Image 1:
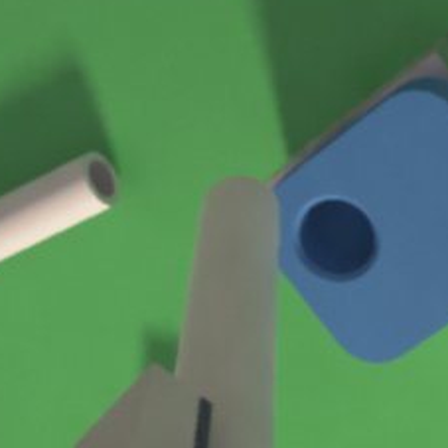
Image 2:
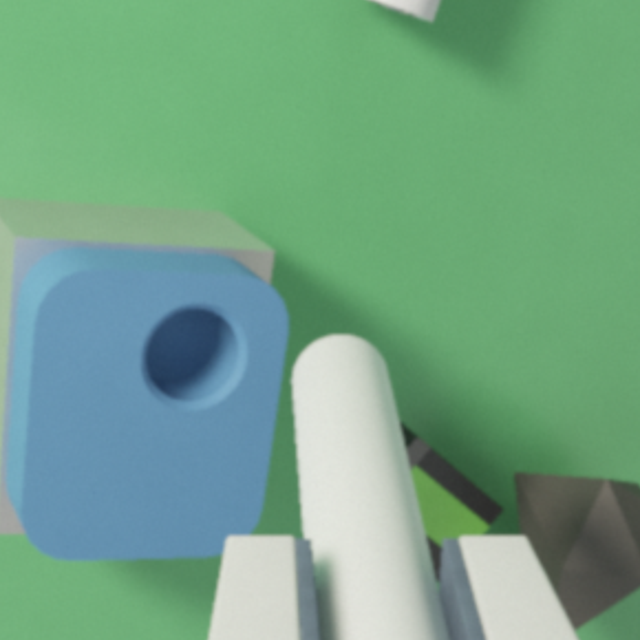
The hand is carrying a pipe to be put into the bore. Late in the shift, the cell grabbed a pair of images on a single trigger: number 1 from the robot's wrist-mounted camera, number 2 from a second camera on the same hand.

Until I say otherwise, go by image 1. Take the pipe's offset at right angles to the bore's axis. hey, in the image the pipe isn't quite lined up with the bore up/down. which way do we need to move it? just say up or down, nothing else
down
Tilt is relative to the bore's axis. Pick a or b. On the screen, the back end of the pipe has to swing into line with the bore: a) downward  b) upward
b
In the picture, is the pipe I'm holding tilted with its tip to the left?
Yes
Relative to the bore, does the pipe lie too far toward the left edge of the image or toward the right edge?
It lies too far toward the left edge.
